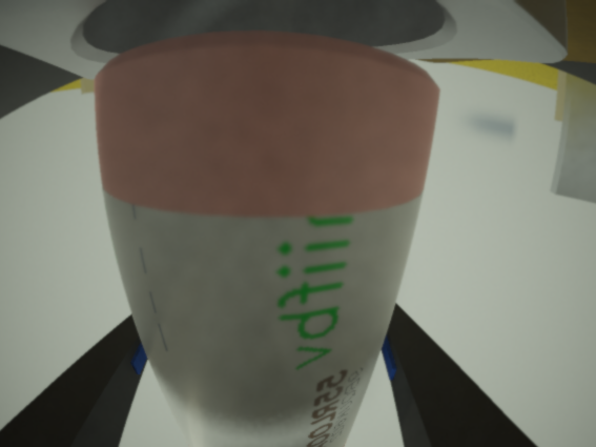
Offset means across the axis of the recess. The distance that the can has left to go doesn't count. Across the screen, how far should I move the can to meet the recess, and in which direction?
0.9 mm to the left
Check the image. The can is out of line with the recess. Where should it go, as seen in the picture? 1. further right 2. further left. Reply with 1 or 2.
2
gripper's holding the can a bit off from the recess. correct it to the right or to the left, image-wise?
to the left
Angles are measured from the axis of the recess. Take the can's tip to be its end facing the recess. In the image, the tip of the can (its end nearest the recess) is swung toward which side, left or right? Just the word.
right
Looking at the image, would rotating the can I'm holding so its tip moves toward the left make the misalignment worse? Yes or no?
No
